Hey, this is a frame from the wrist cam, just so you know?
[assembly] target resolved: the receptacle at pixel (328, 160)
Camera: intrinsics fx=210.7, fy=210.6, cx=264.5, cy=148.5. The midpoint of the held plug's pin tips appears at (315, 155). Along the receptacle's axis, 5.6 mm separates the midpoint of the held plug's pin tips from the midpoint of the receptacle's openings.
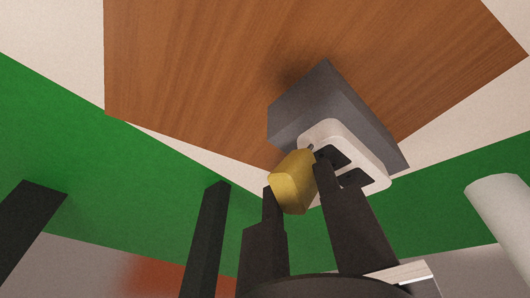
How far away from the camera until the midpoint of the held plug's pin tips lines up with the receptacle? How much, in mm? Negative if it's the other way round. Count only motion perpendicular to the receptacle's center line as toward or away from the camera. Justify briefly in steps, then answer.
Tip at (315, 155), receptacle at (328, 160)
Gap along the axis ≈ 5.6 mm
Pushed straight in, it lands at (314, 150)
Its miss has a component of 12.3 px nearer to the camera
Scale that way ≈ 0.72 px/mm
Offset = 12.3 / 0.72 = 17.1 mm
So: 17.1
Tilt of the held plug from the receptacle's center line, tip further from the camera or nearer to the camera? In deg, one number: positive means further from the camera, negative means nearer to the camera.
25
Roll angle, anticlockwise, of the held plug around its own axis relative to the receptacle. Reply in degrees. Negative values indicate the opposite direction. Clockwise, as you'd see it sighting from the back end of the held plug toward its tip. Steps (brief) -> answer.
Across its tip, its midline runs from (310, 143) to (320, 167)
Matched to the receptacle, that would run from (308, 144) to (323, 166)
So it's rolled about 14° clockwise
So: -14
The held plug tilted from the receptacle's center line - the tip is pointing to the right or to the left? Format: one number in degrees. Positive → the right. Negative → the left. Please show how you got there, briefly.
Tip at (315, 155)
50 mm back along its center line: (289, 190)
If it were straight, that would be at (325, 211)
The difference has a component of 30.3 px to the left
At about 1.48 px/mm, that's 30.3 / 1.48 = 20.5 mm
Its back end leans asin(20.5 / 50) = 24° that way, so its tip points to the right
So: 24
